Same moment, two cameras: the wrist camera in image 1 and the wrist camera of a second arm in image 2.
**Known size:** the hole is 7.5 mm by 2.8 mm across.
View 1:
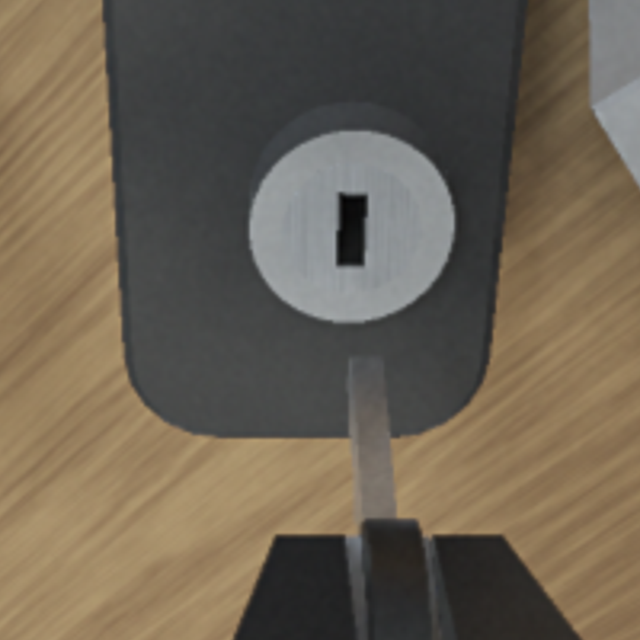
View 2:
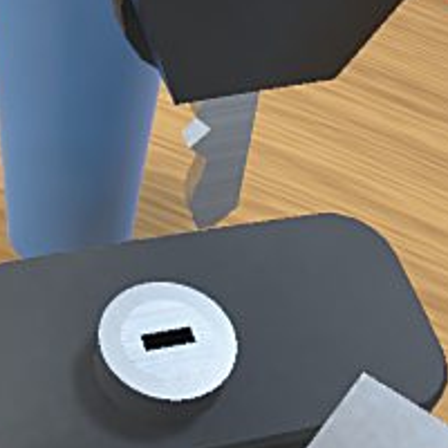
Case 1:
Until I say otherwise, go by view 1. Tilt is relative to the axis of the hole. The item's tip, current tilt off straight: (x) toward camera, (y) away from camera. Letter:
x

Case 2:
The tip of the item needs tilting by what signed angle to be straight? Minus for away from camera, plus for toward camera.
-5°

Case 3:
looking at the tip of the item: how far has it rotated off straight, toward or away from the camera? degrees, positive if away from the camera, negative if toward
-5°
